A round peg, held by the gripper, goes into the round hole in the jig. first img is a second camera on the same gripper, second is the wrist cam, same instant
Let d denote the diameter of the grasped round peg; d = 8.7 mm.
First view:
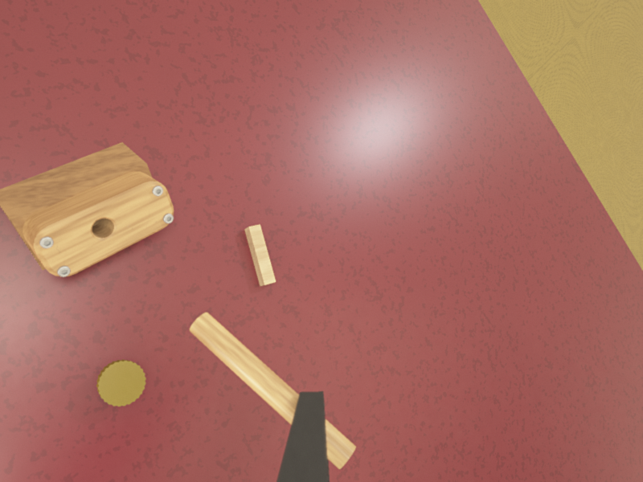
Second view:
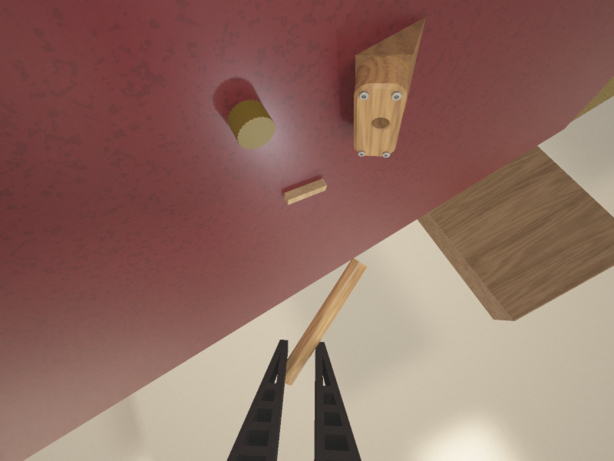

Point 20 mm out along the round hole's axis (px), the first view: [121, 244]
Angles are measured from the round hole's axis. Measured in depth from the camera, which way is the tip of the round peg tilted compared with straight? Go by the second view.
Toward the camera
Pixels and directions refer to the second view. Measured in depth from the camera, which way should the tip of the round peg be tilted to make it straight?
Away from the camera
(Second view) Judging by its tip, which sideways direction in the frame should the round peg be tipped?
Left
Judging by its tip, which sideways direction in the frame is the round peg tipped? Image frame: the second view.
Right
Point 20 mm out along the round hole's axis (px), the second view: [377, 153]
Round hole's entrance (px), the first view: [103, 228]
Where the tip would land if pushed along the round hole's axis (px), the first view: [107, 236]
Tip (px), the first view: [198, 321]
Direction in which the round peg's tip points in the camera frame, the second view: [0.55, -0.84, 0.05]
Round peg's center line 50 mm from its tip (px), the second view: [305, 347]
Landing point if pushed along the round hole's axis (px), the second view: [373, 124]
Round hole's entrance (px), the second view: [380, 124]
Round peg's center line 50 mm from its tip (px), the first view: [305, 419]
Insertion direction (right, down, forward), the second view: [0.15, -0.94, 0.31]
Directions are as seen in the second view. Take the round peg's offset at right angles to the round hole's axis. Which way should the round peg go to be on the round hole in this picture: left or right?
right
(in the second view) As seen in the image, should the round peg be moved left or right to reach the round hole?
Right
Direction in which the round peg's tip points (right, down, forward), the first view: [-0.77, -0.61, 0.20]
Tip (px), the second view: [359, 262]
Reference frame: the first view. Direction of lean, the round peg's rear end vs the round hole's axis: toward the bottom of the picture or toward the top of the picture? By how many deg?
Down, 25 deg
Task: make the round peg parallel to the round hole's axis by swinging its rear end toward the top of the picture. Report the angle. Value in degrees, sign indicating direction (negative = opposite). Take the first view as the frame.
25
